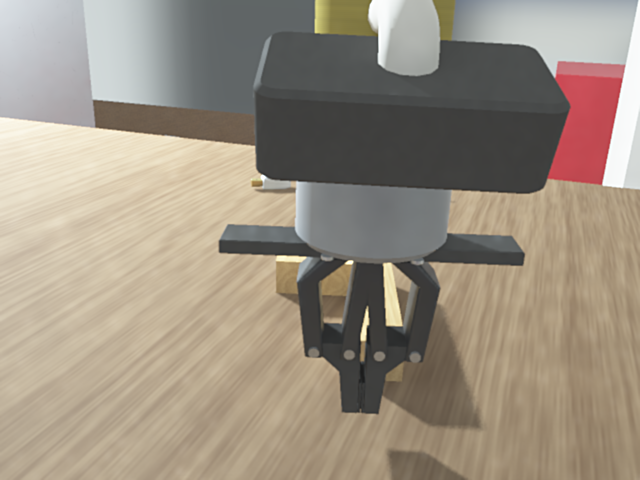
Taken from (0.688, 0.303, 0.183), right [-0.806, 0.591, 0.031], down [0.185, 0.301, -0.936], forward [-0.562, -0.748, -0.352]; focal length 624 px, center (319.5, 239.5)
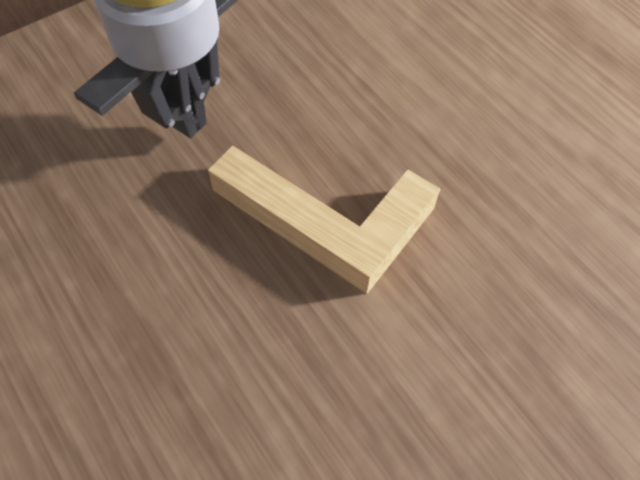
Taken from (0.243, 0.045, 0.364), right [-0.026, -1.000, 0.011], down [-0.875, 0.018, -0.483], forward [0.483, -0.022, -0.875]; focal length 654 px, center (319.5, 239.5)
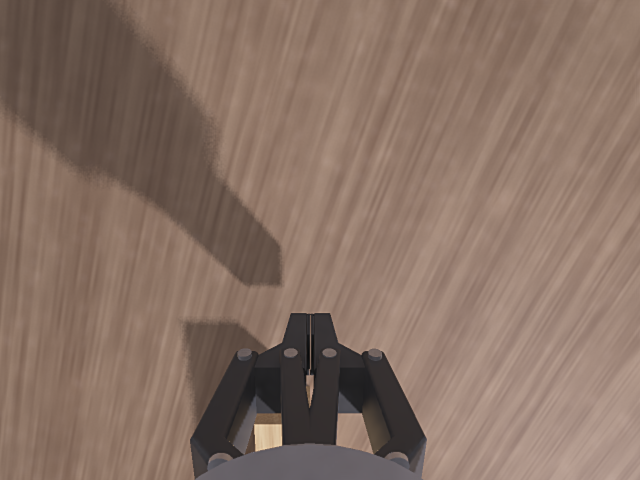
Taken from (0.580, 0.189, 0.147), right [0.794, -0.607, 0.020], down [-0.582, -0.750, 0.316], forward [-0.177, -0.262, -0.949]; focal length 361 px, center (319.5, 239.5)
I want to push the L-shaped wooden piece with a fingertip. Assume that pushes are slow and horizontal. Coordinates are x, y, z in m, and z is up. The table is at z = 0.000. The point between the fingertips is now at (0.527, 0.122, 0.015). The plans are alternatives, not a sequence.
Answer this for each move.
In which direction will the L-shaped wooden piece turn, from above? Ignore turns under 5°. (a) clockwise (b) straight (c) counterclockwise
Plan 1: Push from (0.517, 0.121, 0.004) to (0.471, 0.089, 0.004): c
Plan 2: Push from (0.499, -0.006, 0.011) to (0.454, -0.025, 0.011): a
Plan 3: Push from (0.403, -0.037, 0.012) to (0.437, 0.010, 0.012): b
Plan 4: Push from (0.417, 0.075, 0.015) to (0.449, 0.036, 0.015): b
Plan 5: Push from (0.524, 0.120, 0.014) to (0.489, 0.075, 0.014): b
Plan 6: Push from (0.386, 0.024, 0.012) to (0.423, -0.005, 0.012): c
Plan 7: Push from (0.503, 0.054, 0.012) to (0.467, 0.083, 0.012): c
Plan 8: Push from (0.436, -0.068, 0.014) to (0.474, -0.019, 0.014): c
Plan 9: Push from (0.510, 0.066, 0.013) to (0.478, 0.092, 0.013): c
